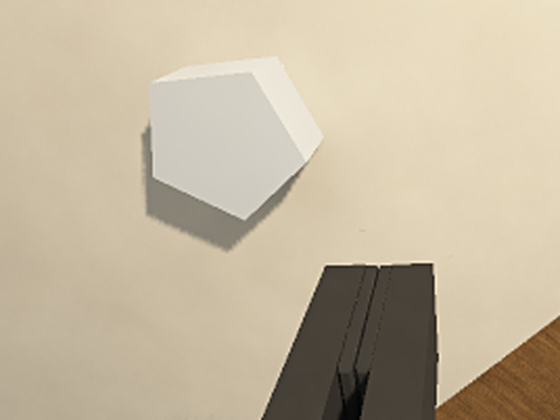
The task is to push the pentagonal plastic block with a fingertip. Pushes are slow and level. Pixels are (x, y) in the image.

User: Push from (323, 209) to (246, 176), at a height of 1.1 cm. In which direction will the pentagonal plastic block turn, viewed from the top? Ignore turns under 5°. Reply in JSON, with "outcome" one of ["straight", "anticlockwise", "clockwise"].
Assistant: {"outcome": "clockwise"}
